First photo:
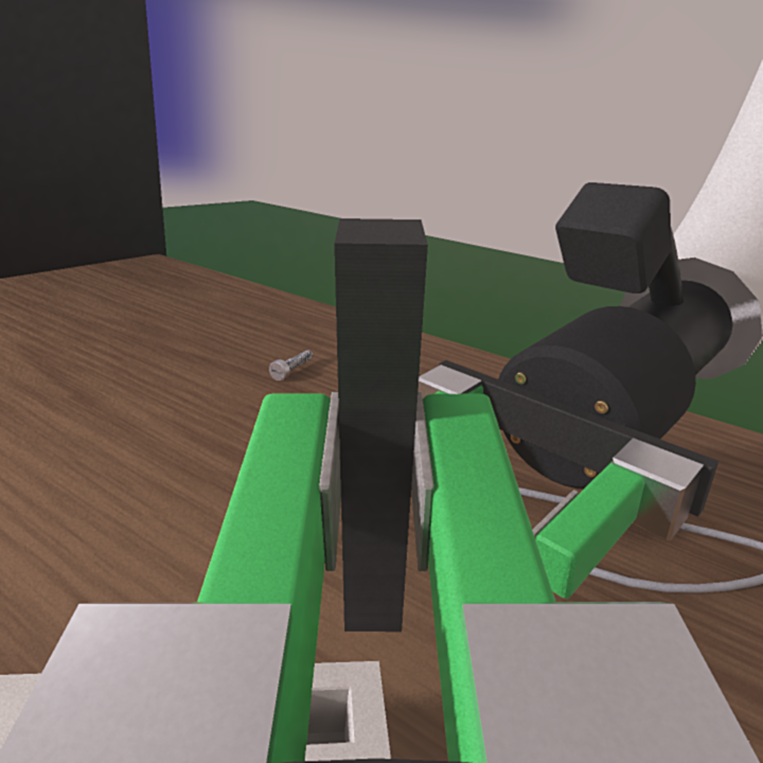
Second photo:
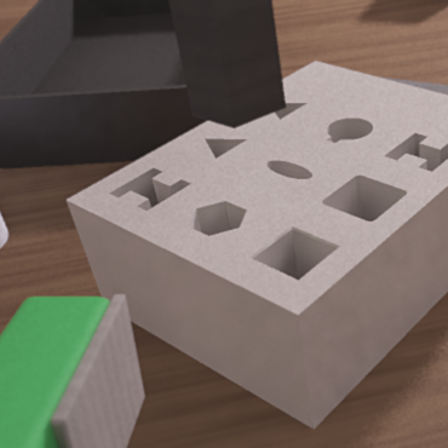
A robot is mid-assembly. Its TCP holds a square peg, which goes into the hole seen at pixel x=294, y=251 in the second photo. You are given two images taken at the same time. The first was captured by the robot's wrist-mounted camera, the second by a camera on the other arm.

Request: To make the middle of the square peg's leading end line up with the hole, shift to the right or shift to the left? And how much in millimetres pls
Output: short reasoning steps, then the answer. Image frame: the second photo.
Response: Tip at (239, 111), hole at (294, 251)
Gap along the axis ≈ 39.3 mm
Pushed straight in, it lands at (266, 273)
Its miss has a component of 31.5 px to the left
Scale that way ≈ 4.4 px/mm
Offset = 31.5 / 4.4 = 7.2 mm
=> Right, 7.2 mm
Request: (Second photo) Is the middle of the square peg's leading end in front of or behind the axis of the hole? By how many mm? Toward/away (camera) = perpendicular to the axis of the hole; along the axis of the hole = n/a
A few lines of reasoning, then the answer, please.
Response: The second photo: tip at (239, 111), hole at (294, 251)
The first photo: tip at (373, 606), hole at (323, 714)
Let g be the gap along the axis, d the offset away from the second photo's camera, and s the offset to the right in the second photo
s ≈ -7.2 mm
In the second photo it looks 27.6 mm out along the axis: 0.8 g + 0.6 d + 0.02 s = 27.6
In the first photo it looks 21.6 mm out along the axis: 0.54 g - 0.66 d + 0.52 s = 21.6
Solving: g = 39.3 mm, d = -6.2 mm
=> In front, 6.2 mm
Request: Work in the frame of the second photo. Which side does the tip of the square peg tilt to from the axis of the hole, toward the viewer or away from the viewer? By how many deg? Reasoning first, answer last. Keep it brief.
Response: Tip at (239, 111)
10 mm back along its center line: (230, 58)
If it were straight, that would be at (230, 60)
The difference has a component of 2.7 px away from the viewer
At about 2.14 px/mm, that's 2.7 / 2.14 = 1.3 mm
Its top leans asin(1.3 / 10) = 7° that way, so its tip points toward the viewer
=> Toward, 7°
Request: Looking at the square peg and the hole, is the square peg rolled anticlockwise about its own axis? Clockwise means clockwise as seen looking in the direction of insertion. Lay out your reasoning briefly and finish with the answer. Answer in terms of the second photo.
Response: Across its tip, its midline runs from (212, 122) to (264, 102)
Matched to the hole, that would run from (214, 122) to (262, 101)
So it's rolled about 6° clockwise
=> No
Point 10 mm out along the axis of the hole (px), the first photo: (325, 689)
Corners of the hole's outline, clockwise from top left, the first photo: (297, 690), (349, 687), (352, 741), (295, 744)
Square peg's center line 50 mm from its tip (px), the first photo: (376, 432)
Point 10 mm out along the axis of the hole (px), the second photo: (290, 216)
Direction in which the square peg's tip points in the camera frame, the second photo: [0.09, 0.84, 0.54]
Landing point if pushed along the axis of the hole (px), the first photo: (360, 713)
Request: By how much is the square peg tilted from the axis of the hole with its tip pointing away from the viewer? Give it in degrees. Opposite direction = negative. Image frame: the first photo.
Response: 6
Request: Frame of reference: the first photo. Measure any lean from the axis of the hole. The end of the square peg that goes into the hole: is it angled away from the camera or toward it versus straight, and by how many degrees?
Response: Away from the camera, 6°
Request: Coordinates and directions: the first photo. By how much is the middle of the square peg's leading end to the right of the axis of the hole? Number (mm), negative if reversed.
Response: 9.6
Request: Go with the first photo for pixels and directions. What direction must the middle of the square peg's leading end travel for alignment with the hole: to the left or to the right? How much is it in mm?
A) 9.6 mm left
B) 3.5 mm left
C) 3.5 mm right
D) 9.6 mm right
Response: A
